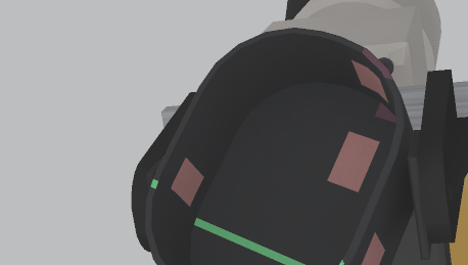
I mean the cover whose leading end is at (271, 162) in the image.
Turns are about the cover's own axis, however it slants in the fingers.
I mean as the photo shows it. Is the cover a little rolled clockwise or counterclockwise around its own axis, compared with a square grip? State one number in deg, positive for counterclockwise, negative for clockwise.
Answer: -24
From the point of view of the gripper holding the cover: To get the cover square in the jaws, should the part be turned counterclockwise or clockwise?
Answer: Clockwise
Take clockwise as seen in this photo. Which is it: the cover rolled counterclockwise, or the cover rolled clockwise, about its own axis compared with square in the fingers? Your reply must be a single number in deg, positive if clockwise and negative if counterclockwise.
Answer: 24
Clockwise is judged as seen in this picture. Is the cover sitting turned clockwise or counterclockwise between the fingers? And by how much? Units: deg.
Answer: 24° clockwise
